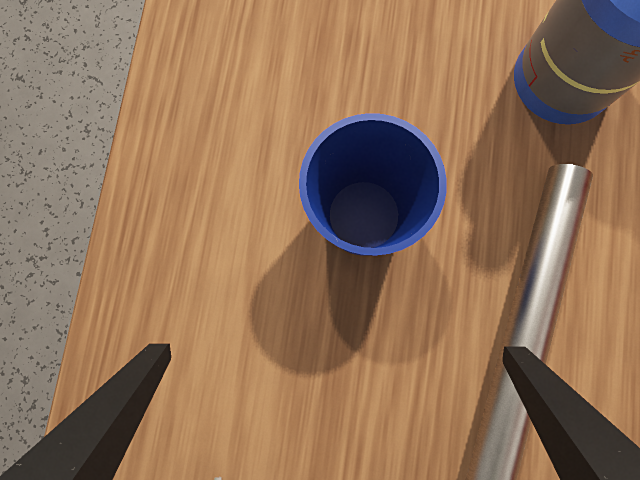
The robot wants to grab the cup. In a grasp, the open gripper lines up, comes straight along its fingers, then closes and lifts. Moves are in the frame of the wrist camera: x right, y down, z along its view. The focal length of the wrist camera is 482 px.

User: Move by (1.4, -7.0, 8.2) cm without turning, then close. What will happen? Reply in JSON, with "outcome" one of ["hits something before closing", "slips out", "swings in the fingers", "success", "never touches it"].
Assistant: {"outcome": "success"}

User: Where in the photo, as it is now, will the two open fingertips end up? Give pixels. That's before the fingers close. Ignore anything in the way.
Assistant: (249, 173) and (468, 173)

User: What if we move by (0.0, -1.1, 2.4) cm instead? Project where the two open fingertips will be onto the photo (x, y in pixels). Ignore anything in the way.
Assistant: (189, 308) and (479, 310)
